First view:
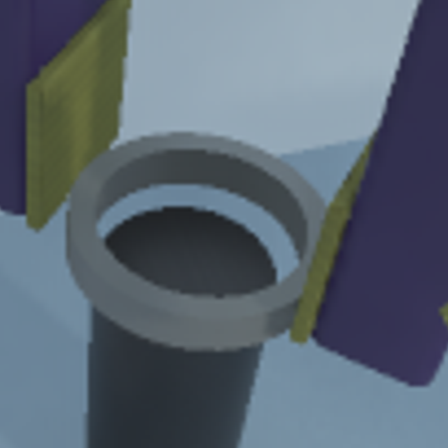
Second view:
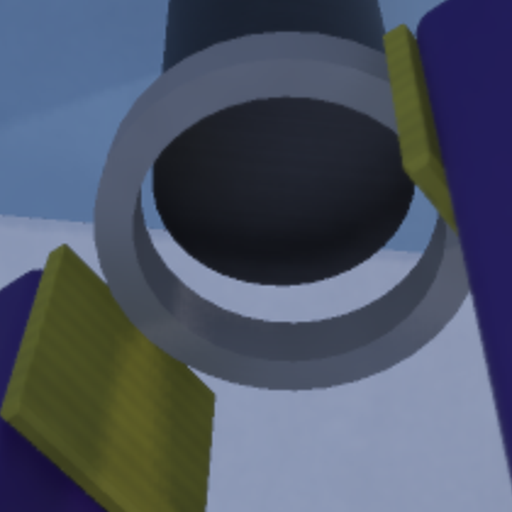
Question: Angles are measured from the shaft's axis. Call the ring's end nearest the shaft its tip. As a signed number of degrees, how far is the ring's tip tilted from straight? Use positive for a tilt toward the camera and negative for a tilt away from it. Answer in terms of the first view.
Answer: +5.3°

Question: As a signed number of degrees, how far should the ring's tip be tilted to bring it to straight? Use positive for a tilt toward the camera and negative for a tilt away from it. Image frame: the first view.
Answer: -5.3°

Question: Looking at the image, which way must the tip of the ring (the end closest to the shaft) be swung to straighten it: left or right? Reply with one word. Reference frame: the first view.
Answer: right

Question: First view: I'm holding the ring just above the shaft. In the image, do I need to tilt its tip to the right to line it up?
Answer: Yes

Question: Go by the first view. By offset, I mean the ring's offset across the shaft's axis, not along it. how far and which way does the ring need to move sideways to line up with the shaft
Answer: 1 mm left

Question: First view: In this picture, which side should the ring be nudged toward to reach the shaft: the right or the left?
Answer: It should be nudged toward the left.

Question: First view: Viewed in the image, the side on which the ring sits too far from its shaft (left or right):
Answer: Right
